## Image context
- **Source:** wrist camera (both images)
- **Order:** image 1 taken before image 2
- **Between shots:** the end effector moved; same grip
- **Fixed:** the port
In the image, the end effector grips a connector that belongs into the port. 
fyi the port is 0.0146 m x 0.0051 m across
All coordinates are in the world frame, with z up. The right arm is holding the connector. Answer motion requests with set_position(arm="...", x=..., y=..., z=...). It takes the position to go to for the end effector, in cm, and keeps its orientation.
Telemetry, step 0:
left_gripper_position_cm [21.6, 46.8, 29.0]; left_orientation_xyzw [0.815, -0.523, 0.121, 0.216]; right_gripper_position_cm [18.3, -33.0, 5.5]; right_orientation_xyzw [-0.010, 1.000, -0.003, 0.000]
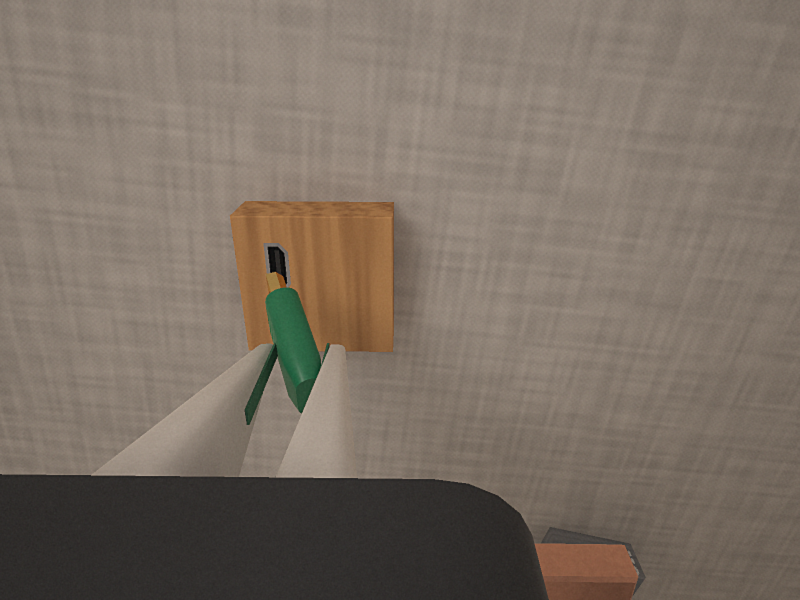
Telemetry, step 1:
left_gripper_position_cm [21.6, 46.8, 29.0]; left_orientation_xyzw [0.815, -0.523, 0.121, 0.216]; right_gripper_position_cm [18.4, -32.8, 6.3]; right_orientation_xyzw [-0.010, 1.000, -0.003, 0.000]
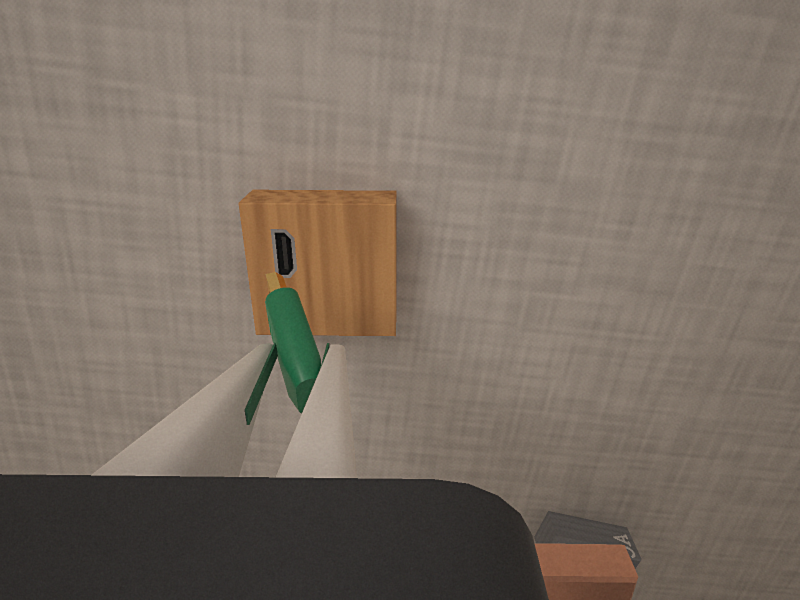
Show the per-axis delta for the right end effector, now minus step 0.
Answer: [0.1, 0.2, 0.8]

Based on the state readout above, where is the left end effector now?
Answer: [21.6, 46.8, 29.0]

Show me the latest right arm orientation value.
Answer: [-0.010, 1.000, -0.003, 0.000]

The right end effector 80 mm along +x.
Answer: set_position(arm="right", x=26.4, y=-32.8, z=6.3)
